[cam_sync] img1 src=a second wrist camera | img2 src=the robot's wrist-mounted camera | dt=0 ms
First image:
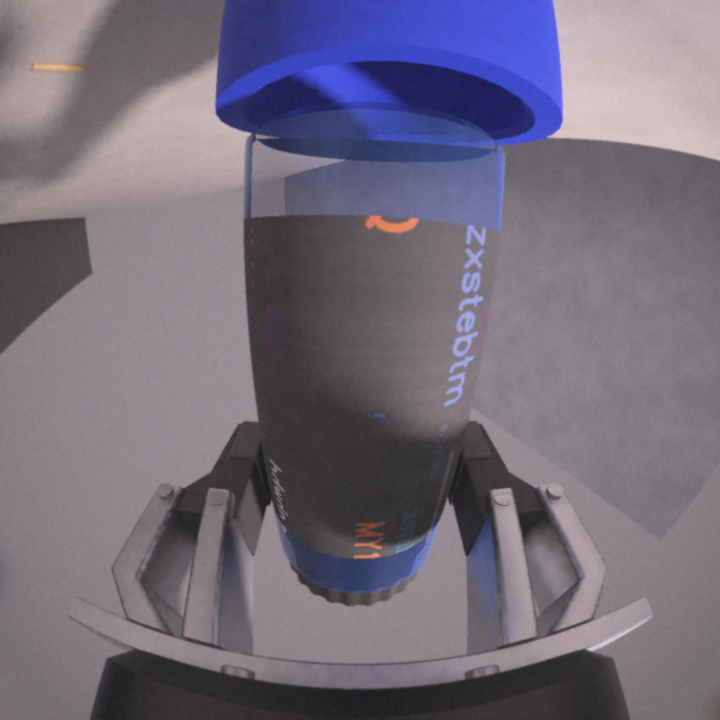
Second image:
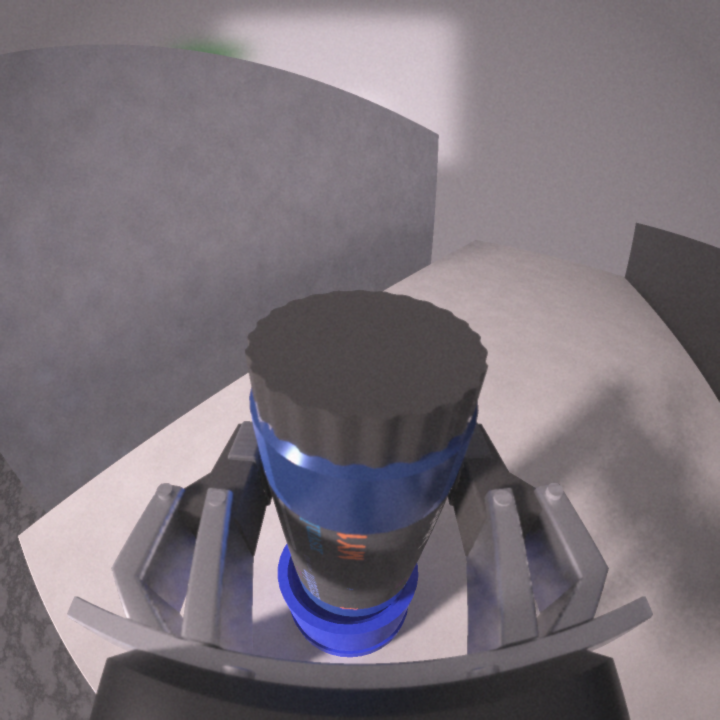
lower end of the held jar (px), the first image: (375, 141)
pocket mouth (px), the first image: (388, 116)
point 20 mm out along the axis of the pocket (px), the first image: (387, 200)
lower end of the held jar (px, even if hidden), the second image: (353, 567)
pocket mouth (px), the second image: (347, 569)
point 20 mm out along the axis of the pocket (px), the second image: (347, 553)
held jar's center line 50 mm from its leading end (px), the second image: (356, 522)
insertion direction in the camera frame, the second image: [-0.01, 0.86, 0.51]
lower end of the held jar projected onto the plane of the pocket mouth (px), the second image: (353, 571)
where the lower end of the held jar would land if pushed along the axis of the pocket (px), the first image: (375, 114)
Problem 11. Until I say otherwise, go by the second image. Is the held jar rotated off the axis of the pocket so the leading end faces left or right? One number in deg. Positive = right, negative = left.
-1
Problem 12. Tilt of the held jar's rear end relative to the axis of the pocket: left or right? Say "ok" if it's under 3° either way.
ok
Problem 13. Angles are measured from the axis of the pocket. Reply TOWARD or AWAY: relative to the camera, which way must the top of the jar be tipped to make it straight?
AWAY
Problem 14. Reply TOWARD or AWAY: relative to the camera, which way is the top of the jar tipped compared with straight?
TOWARD
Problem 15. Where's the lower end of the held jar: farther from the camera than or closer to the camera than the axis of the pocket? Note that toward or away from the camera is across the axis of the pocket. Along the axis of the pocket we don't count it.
closer
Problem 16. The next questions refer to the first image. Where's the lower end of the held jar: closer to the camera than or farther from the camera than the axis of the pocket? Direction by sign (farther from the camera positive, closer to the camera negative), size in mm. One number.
-1.6
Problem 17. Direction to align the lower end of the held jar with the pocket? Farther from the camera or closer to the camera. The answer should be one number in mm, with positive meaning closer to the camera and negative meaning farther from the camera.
-1.6
